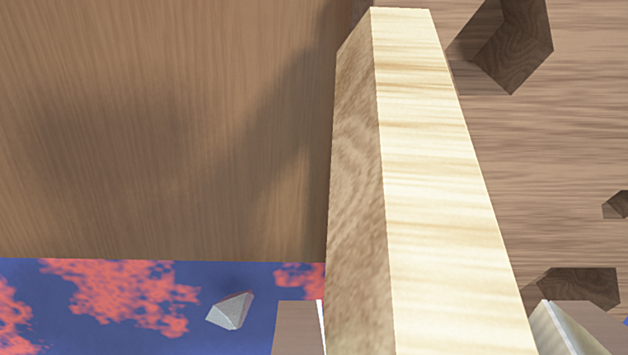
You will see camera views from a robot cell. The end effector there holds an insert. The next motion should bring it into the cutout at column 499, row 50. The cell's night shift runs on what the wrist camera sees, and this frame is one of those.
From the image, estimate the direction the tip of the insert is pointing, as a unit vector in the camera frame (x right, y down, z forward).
[0.12, -0.71, 0.69]
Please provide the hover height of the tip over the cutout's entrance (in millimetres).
5.0
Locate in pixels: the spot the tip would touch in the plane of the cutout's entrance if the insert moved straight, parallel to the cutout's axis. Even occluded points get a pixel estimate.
[386, 48]
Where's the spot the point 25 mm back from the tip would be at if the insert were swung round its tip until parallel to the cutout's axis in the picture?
[410, 83]
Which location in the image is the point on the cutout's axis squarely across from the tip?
[506, 55]
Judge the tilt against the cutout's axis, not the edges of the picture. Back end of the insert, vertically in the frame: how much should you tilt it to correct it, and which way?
9°, up
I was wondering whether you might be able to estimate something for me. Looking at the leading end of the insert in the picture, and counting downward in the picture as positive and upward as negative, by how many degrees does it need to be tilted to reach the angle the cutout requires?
+9°
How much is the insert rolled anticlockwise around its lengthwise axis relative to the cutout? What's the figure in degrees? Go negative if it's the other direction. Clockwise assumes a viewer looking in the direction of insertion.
0
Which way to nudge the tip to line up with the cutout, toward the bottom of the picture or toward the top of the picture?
Down
